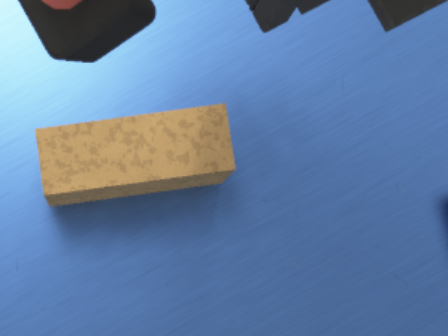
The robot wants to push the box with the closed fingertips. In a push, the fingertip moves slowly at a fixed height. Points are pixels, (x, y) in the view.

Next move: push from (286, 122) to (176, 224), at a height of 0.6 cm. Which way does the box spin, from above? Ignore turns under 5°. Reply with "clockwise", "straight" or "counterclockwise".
clockwise
